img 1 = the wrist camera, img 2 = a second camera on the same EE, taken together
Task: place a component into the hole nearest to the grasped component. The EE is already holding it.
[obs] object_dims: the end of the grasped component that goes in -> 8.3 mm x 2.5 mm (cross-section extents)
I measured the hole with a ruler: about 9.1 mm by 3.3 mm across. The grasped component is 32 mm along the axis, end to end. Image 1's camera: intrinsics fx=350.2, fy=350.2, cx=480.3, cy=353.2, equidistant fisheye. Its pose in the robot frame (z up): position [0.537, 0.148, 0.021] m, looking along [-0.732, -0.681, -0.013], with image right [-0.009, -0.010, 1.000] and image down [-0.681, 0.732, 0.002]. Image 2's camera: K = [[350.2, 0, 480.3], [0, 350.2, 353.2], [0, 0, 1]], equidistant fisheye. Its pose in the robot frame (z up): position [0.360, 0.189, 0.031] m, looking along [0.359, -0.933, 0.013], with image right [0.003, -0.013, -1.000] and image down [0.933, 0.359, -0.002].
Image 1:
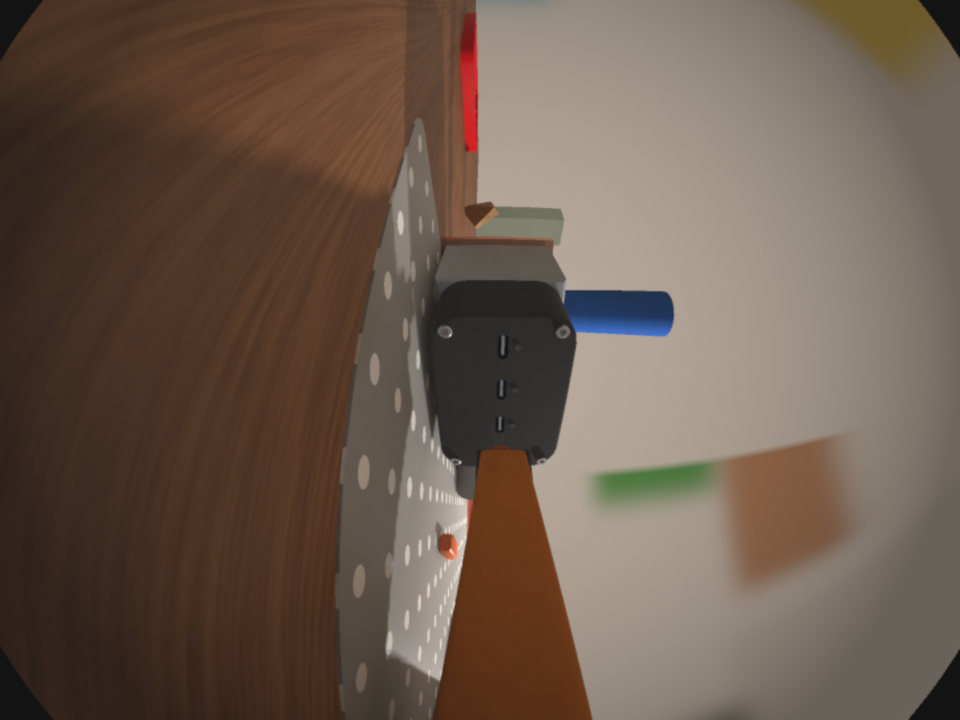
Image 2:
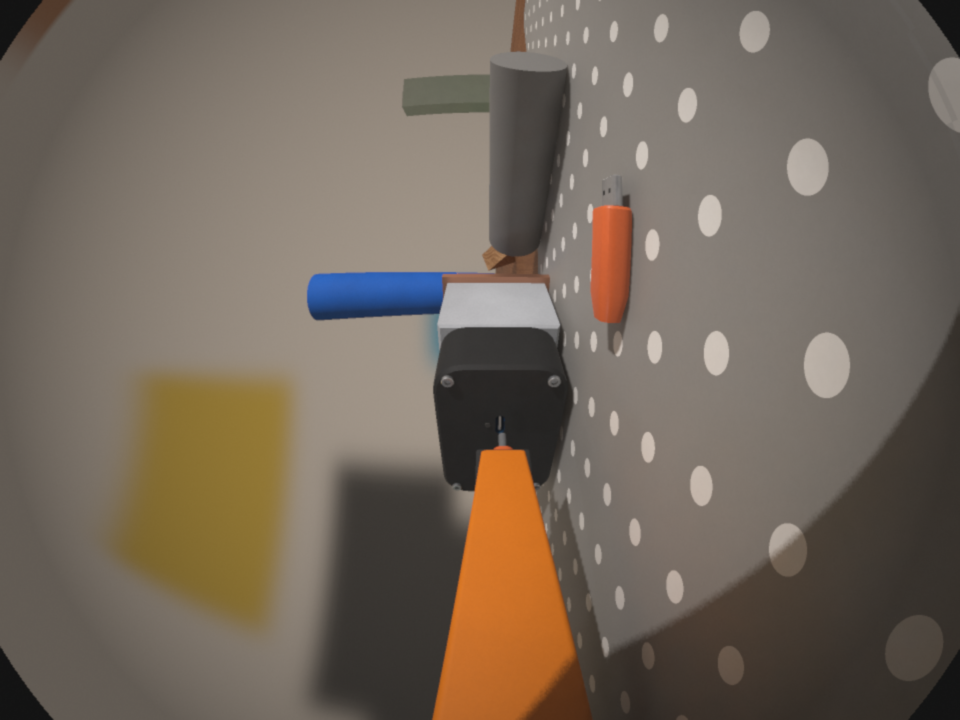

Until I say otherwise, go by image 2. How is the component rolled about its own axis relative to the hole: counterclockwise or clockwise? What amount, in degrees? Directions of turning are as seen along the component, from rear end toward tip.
0°
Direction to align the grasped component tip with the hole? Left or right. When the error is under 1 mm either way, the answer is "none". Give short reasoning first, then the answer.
Tip at (502, 440), hole at (499, 424)
Gap along the axis ≈ 7.3 mm
Pushed straight in, it lands at (501, 425)
Its miss has a component of 1.4 px right
Scale that way ≈ 2.79 px/mm
Offset = 1.4 / 2.79 = 0.5 mm
So: none
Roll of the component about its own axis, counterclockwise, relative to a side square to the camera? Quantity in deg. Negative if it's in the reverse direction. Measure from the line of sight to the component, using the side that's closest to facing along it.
-4
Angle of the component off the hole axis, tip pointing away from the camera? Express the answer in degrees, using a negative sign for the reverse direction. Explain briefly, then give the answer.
If it were straight, the component would be seen about 48° from end-on
It's seen about 48° from end-on
Its rear end leans 48 - 48 = 0°
So: 0
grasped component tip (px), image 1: (499, 439)
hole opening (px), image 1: (500, 425)
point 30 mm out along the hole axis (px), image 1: (502, 495)
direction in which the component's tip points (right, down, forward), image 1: [0.01, -0.57, 0.82]
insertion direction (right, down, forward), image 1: [0.01, -0.56, 0.83]
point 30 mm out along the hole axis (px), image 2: (502, 495)
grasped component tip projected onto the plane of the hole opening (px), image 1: (498, 424)
